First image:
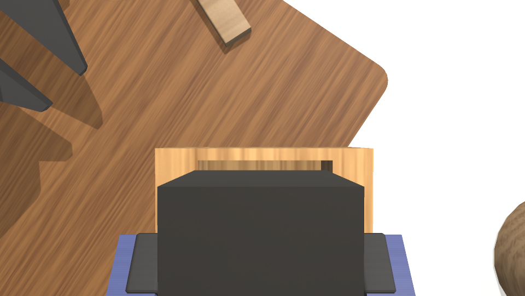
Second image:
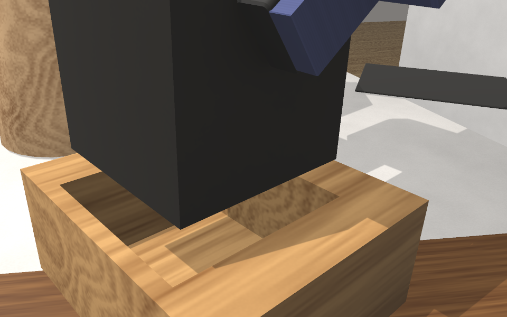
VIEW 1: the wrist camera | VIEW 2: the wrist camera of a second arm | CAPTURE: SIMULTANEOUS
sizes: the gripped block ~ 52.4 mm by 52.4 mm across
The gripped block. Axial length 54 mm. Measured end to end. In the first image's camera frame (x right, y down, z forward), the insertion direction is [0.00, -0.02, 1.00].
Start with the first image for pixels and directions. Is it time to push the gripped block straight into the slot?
Yes. It's lined up and straight, so push it straight in.
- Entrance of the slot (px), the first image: (265, 227)
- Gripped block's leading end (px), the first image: (260, 235)
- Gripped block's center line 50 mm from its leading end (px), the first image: (260, 283)
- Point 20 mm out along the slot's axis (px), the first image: (265, 240)
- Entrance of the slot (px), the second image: (199, 190)
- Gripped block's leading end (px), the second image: (203, 153)
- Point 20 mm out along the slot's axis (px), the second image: (197, 127)
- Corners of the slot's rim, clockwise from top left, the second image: (59, 184), (214, 135), (339, 196), (172, 287)
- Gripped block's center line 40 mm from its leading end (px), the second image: (200, 3)
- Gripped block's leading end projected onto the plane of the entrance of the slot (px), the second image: (204, 193)
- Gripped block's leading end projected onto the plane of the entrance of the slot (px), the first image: (260, 228)
